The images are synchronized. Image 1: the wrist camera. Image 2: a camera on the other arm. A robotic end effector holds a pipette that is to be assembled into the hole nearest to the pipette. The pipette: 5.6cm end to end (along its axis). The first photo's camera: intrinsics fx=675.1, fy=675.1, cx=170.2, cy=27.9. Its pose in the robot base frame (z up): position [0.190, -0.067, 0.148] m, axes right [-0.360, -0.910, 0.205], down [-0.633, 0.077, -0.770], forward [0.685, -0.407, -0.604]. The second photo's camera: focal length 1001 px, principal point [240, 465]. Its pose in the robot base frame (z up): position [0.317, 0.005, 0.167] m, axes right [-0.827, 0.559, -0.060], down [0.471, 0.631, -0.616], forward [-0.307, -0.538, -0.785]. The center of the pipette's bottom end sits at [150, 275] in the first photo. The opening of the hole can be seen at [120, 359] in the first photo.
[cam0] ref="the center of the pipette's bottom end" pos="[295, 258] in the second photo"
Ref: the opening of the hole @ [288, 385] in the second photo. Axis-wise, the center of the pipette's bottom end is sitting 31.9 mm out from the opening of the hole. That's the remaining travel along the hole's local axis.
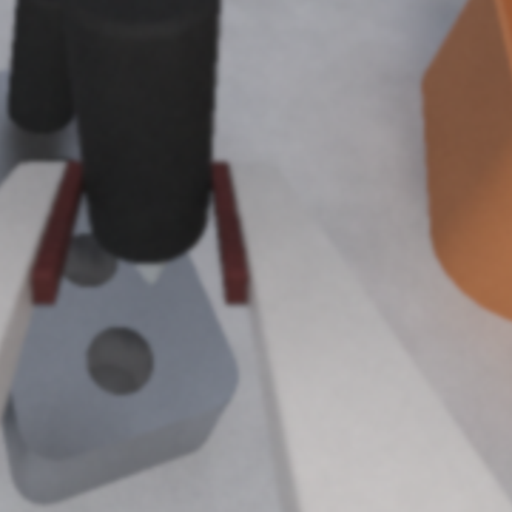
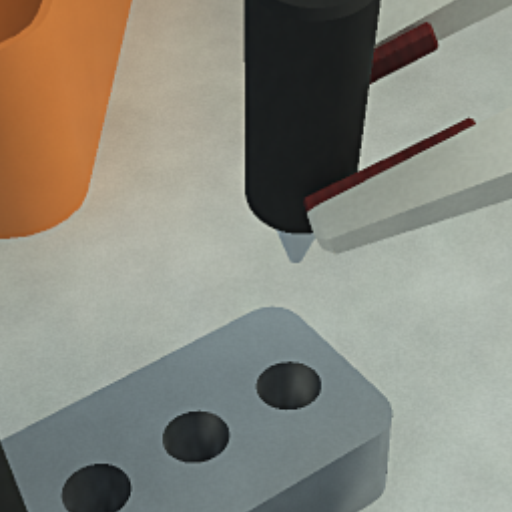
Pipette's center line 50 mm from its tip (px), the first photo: [142, 26]
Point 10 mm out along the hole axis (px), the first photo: [129, 333]
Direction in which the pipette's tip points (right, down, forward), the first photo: [0.00, 0.78, 0.62]
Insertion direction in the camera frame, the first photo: [-0.20, 0.77, 0.60]
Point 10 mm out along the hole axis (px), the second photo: [287, 349]
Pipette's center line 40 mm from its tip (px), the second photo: [307, 72]
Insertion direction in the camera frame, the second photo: [0.06, 0.62, 0.79]
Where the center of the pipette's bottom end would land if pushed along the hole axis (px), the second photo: [298, 384]
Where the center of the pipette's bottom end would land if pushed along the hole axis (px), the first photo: [118, 369]
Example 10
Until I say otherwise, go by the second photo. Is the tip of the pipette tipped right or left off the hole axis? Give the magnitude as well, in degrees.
Left, 3°
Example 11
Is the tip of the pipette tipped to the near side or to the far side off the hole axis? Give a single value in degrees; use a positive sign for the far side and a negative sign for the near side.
11
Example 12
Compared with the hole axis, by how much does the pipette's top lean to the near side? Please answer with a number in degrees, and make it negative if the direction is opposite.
11
